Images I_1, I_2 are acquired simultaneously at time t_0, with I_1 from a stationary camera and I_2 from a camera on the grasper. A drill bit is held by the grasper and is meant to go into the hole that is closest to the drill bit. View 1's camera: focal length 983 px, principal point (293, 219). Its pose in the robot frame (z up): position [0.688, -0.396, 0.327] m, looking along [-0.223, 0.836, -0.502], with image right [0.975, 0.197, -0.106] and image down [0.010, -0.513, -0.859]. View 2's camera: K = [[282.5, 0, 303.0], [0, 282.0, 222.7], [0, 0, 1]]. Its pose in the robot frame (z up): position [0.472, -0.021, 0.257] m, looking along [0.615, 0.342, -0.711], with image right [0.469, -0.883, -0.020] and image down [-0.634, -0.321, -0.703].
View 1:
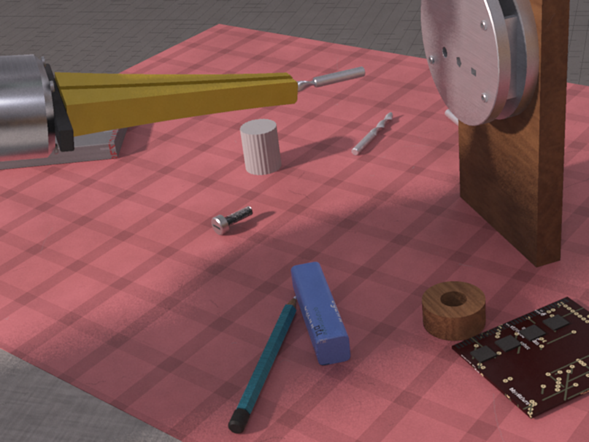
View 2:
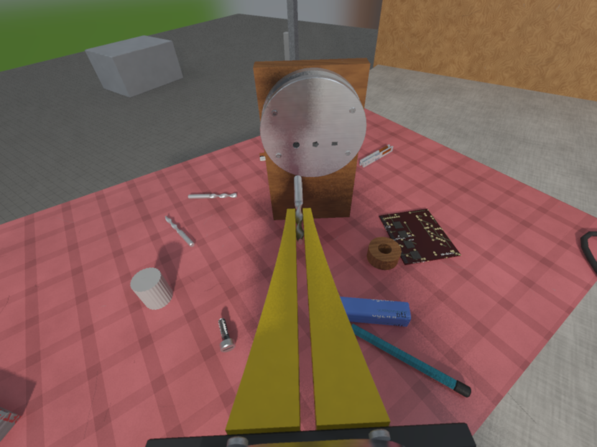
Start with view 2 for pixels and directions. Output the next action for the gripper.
It's lined up and straight, so push it straight in.
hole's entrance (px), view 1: (444, 52)
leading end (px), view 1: (363, 71)
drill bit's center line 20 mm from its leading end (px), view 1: (326, 80)
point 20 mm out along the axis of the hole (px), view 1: (409, 60)
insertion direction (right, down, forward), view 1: [0.94, -0.25, 0.23]
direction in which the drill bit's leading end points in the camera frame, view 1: [0.94, -0.25, 0.23]
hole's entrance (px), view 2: (296, 145)
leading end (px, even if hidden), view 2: (297, 178)
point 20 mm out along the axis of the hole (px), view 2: (296, 158)
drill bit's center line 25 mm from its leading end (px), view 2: (298, 201)
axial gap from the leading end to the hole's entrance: 0.045 m
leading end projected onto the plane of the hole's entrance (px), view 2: (296, 145)
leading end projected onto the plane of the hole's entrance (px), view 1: (444, 52)
